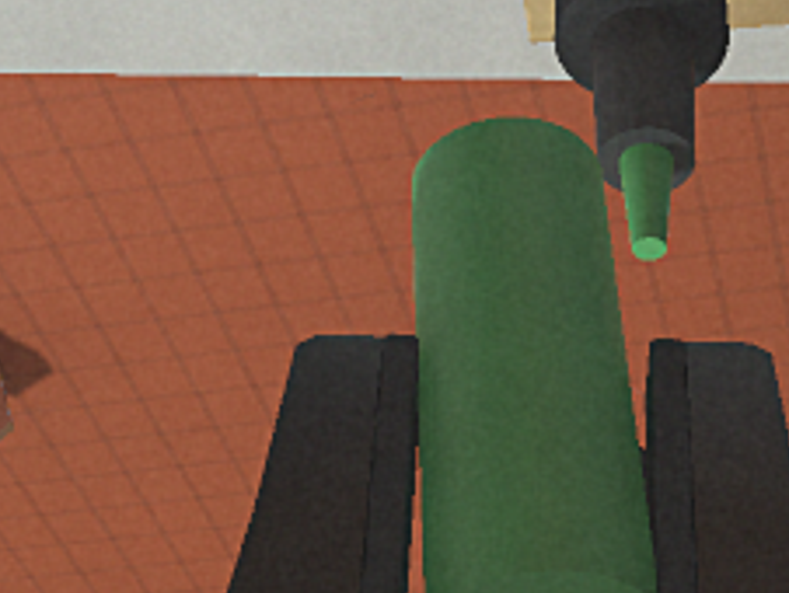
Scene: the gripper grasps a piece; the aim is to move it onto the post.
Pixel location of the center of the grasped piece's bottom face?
(506, 182)
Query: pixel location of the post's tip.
(649, 249)
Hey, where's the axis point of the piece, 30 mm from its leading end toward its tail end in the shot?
(536, 541)
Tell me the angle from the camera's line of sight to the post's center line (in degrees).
49°
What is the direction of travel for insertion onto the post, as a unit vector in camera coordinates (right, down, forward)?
[0.01, -0.70, 0.71]
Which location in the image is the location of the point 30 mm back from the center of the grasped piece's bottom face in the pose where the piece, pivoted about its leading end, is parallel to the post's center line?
(493, 548)
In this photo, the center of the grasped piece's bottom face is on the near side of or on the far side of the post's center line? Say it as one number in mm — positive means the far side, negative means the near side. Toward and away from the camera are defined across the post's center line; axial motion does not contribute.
-9.1
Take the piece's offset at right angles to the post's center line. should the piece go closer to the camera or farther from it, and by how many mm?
farther from the camera, 9.1 mm
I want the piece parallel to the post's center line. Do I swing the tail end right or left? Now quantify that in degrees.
Left, 5°
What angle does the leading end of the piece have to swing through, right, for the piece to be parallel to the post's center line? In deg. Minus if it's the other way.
5
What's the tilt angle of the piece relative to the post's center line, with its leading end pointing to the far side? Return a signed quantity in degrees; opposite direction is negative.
1
